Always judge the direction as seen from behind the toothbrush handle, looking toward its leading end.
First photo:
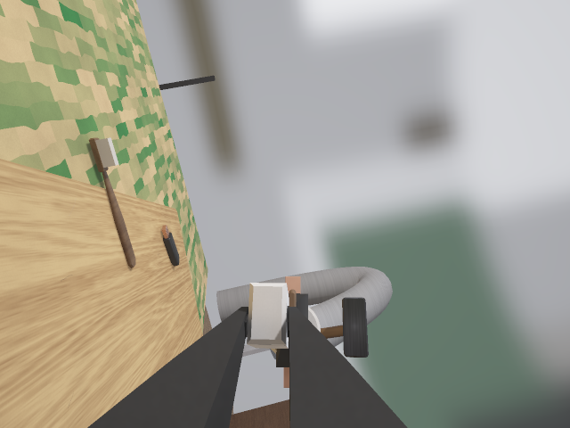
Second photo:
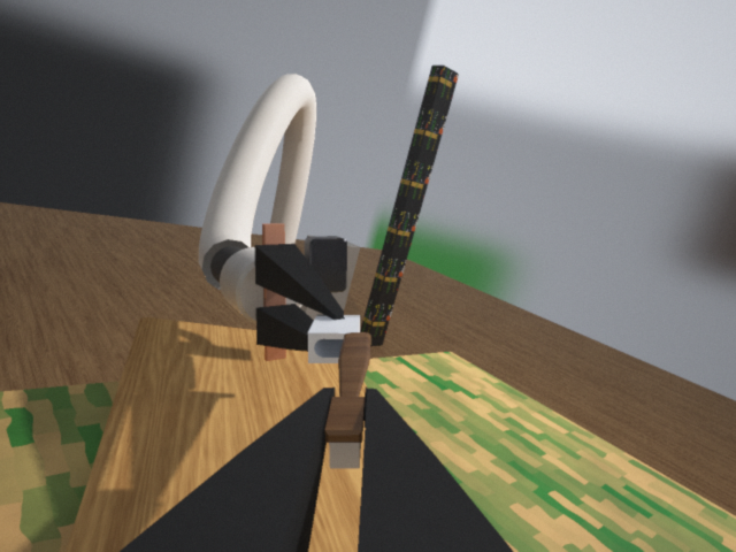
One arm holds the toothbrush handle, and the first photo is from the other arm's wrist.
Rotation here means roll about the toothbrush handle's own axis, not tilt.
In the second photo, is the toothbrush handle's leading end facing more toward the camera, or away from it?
Away

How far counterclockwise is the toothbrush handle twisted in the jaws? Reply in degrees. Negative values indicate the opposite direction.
1
